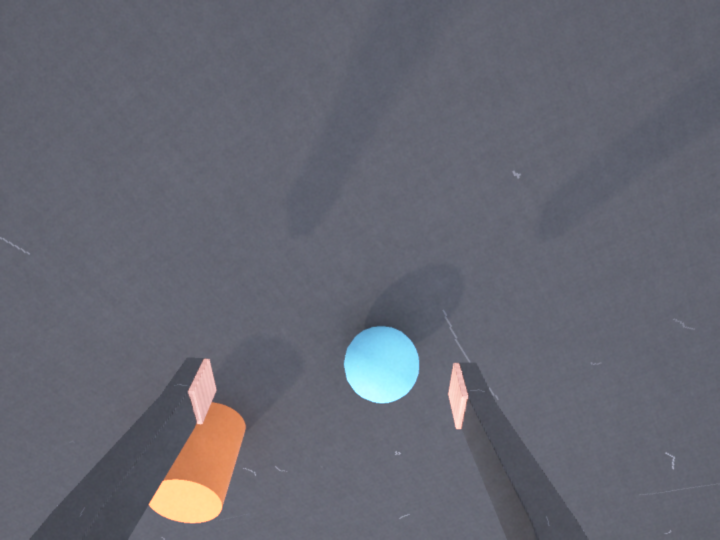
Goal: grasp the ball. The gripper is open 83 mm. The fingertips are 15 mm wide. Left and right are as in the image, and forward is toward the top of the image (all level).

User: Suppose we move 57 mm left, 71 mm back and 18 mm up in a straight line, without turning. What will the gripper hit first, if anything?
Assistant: Nothing
